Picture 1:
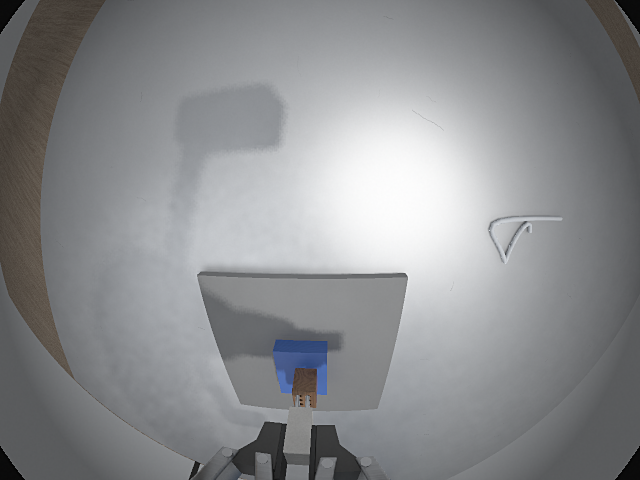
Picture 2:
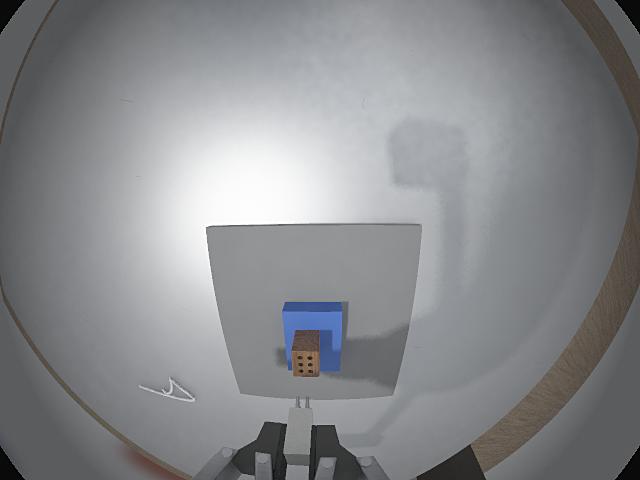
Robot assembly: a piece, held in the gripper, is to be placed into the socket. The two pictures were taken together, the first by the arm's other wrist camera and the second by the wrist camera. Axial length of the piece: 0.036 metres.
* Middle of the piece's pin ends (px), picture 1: (303, 401)
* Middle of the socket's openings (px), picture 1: (304, 400)
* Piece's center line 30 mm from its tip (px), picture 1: (298, 449)
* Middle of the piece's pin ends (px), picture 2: (303, 402)
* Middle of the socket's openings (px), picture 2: (305, 365)
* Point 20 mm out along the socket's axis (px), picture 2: (302, 392)
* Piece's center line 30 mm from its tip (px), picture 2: (298, 450)
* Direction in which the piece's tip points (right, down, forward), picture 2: [0.02, -0.28, 0.96]
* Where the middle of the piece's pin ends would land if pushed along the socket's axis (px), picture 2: (304, 386)
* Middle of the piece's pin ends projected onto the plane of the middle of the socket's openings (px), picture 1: (304, 384)
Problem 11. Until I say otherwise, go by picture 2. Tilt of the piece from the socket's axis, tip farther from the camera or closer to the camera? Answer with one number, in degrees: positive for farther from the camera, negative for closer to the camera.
-3
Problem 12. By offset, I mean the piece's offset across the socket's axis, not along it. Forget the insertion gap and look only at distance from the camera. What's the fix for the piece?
Move it toward the camera.
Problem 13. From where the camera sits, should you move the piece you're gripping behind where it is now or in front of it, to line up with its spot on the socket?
In front
